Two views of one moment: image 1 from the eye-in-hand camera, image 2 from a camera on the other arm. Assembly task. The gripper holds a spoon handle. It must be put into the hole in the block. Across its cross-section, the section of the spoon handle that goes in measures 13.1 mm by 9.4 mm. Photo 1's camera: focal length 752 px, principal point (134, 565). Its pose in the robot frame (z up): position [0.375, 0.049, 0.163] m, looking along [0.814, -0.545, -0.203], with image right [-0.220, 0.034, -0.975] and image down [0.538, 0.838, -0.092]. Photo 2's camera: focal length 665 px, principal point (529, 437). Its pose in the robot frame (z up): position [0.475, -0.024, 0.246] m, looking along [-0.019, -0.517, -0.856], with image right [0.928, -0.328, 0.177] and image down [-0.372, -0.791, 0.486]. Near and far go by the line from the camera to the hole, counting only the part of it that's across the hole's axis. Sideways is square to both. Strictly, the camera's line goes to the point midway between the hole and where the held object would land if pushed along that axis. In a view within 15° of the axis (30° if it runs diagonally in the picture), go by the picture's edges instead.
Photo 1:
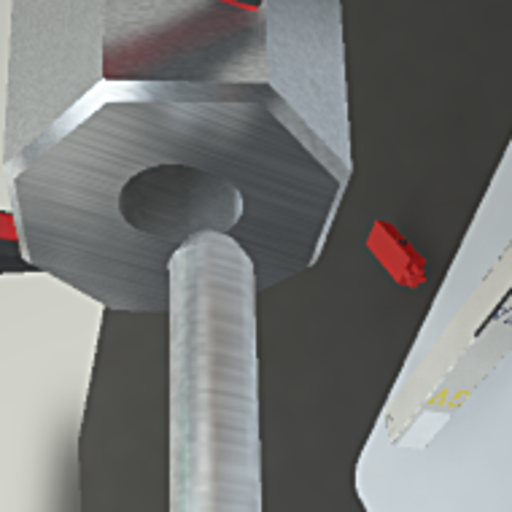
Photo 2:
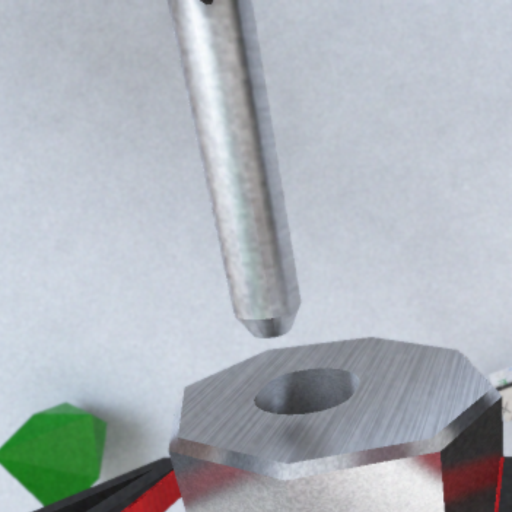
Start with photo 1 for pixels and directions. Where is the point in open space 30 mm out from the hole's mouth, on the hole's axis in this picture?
(181, 378)

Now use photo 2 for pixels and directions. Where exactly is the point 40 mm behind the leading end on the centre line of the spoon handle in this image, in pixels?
(222, 61)

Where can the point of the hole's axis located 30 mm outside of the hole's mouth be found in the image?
(278, 209)

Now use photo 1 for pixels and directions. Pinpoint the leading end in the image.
(210, 244)

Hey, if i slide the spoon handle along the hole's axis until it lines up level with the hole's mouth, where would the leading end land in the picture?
(209, 188)

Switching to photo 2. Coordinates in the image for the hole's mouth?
(308, 389)

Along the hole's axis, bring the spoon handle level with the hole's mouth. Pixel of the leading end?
(282, 384)

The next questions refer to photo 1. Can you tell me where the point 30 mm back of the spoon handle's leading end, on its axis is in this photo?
(214, 428)

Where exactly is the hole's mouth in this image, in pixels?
(180, 206)

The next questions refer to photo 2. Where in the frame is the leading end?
(272, 330)

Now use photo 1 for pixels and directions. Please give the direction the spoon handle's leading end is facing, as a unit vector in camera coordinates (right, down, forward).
[0.01, -0.97, 0.23]

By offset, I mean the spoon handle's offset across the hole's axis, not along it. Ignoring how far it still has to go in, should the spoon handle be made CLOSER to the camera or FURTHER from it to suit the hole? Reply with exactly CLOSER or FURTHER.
FURTHER

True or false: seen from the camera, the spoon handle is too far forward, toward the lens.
True

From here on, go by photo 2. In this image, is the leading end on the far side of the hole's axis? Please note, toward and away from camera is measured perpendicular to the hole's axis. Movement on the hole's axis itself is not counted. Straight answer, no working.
Yes

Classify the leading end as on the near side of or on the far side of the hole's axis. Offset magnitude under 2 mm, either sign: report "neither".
Far side
